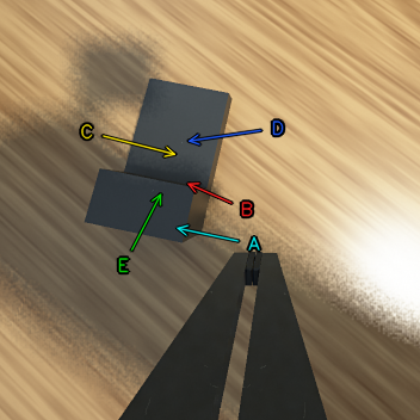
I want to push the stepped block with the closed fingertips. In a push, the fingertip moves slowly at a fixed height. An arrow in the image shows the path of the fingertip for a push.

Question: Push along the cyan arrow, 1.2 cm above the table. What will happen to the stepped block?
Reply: It slides, and turns clockwise by about 20° (seen from above).

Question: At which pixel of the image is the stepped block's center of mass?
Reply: [166, 172]

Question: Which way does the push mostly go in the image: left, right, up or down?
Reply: left

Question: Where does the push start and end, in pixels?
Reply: From [238, 240] to [177, 228]
